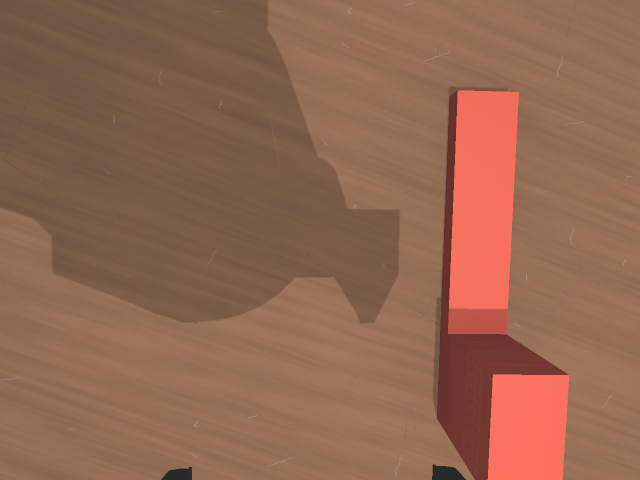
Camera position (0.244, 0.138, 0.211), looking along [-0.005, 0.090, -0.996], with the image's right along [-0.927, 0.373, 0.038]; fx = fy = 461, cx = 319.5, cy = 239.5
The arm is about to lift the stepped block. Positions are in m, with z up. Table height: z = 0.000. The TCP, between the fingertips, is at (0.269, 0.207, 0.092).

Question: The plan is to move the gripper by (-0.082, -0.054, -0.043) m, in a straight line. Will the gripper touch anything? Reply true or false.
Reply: false

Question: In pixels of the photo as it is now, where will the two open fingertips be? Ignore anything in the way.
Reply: (376, 180) and (558, 182)

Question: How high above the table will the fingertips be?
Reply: 0.049 m
